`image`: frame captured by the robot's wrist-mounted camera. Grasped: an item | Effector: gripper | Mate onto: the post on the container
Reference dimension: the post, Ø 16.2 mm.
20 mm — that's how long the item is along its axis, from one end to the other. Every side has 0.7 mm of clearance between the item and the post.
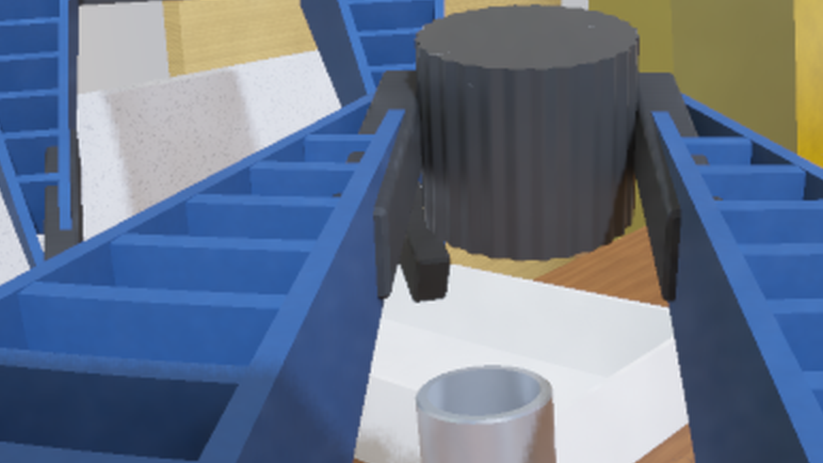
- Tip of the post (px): [483, 391]

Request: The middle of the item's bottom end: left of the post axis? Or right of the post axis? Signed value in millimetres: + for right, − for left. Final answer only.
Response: 6.3

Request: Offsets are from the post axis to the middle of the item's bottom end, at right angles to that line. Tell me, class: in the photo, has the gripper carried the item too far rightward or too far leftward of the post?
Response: It has carried it too far rightward.
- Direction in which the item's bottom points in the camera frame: [0.02, 0.95, 0.32]
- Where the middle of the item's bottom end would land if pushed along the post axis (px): [538, 395]
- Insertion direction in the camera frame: [0.06, 0.99, 0.15]
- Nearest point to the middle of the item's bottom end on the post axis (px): [471, 210]
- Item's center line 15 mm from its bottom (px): [527, 81]

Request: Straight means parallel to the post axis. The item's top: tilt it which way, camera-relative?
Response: Away from the camera.
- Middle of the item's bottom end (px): [528, 211]
